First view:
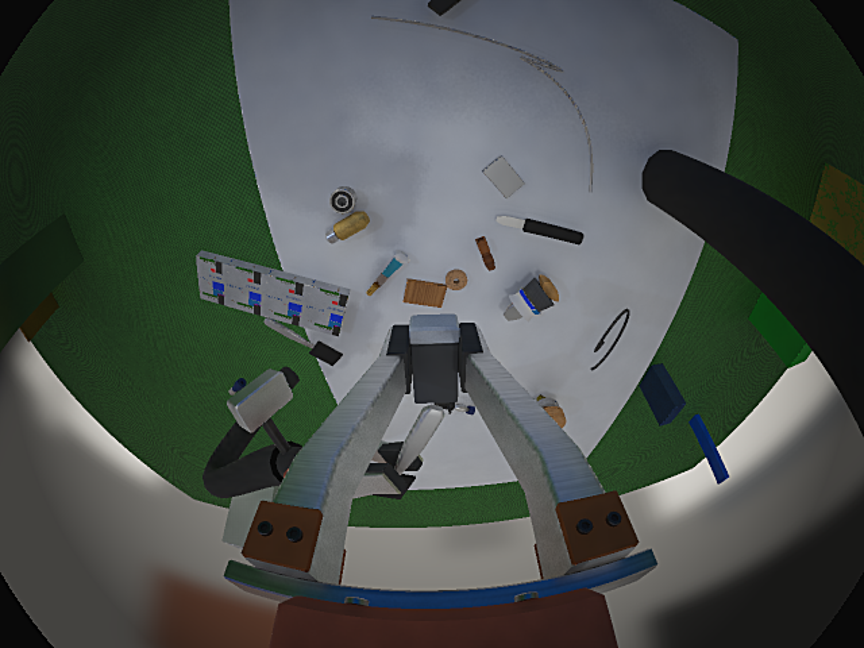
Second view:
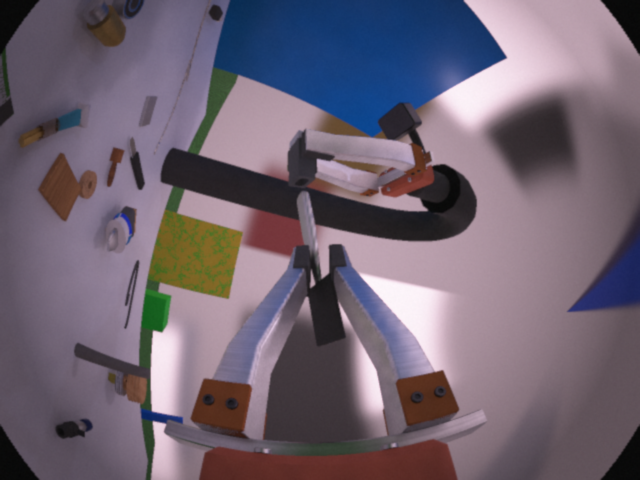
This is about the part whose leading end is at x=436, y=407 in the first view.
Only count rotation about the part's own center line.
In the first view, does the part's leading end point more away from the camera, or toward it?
Toward

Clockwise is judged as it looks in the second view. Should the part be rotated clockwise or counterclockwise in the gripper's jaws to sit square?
Counterclockwise

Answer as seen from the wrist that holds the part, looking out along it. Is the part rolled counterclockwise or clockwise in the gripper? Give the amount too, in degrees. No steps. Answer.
29 degrees clockwise
